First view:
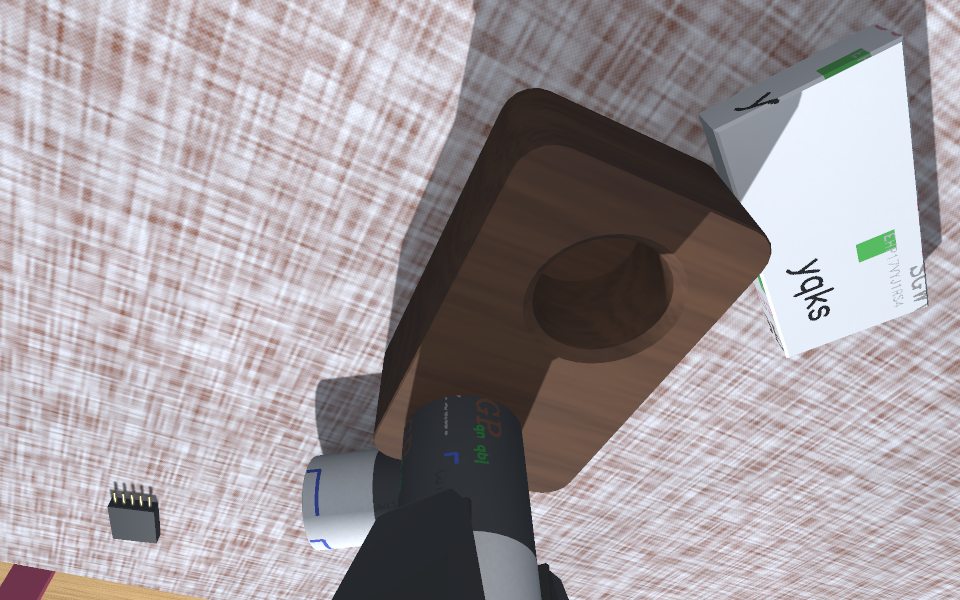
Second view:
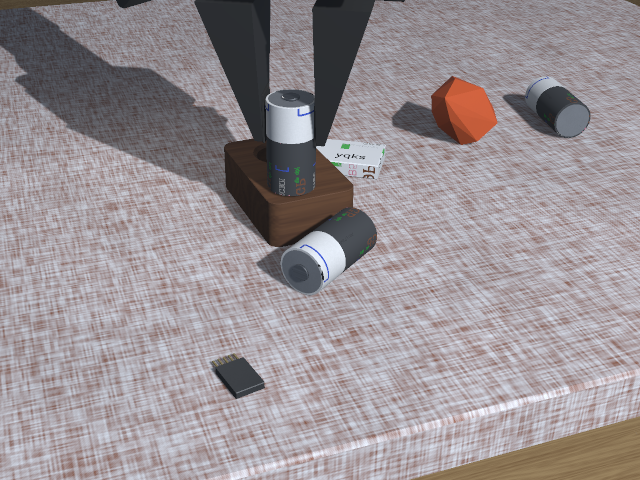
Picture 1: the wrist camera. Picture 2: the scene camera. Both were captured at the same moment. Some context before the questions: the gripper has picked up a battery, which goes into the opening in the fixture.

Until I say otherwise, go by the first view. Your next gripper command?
Shift the battery 31.8 mm right and 30.6 mm to the near side. Then guide it straight in.
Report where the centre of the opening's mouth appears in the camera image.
(604,304)
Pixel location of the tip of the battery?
(462,434)
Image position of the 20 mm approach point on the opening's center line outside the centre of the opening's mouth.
(630,383)
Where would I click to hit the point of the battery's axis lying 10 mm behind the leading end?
(463,472)
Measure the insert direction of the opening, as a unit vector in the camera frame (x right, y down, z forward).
[-0.03, -0.62, 0.78]
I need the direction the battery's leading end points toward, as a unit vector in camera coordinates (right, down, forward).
[-0.03, -0.62, 0.78]
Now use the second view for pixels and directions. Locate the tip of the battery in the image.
(291,185)
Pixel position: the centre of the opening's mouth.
(279,152)
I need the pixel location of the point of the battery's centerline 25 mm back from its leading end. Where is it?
(291,142)
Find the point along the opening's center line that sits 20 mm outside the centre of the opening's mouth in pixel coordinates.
(278,120)
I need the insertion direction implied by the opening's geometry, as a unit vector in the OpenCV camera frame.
[-0.01, 0.86, 0.52]
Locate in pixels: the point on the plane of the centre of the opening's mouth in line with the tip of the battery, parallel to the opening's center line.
(291,186)
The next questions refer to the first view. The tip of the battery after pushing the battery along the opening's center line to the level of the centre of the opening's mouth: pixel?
(462,430)
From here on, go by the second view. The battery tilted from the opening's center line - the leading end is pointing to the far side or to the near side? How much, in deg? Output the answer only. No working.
0.0°
